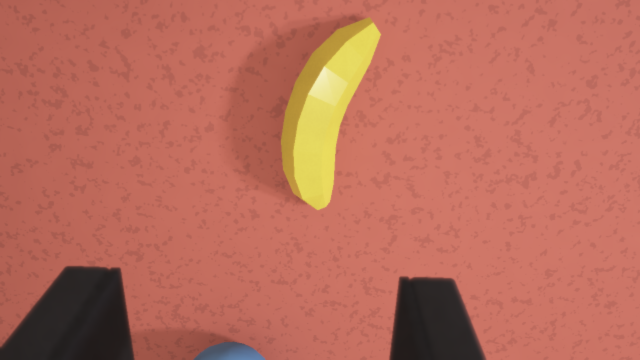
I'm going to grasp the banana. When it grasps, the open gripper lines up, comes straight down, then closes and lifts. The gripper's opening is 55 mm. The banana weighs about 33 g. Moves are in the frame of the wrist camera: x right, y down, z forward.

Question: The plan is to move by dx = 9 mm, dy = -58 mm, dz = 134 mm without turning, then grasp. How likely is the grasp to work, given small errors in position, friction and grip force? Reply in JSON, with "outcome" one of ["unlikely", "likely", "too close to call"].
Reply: {"outcome": "too close to call"}
